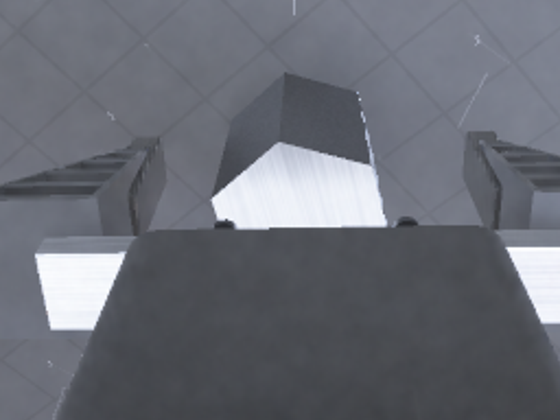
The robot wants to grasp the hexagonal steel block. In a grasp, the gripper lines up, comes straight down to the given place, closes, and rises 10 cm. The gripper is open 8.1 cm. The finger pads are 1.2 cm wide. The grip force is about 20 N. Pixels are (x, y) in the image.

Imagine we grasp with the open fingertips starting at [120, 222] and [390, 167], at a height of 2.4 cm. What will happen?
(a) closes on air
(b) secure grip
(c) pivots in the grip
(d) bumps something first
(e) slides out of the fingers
b
